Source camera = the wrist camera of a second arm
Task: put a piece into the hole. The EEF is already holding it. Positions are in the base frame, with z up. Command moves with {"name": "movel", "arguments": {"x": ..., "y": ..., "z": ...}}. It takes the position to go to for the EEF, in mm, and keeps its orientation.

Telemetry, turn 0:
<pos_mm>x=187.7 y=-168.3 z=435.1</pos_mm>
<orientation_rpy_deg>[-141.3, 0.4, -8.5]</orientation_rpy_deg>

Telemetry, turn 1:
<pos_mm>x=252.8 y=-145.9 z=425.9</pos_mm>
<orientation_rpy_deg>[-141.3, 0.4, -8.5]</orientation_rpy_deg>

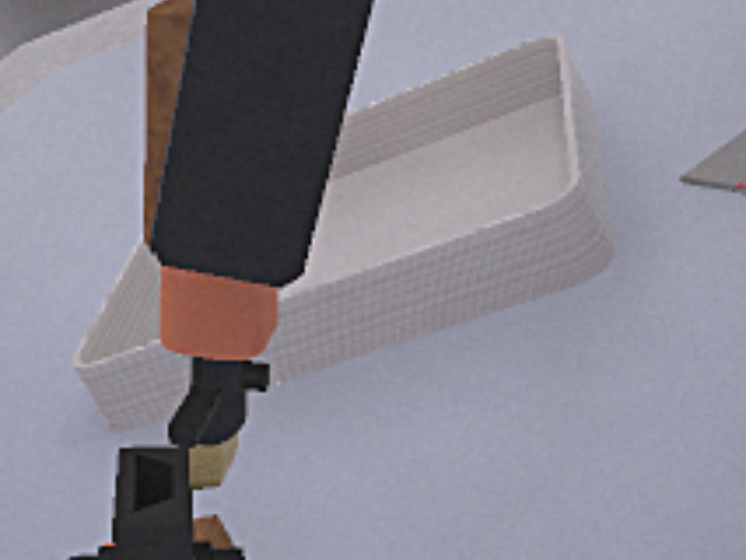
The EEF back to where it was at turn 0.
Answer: {"name": "movel", "arguments": {"x": 187.7, "y": -168.3, "z": 435.1}}
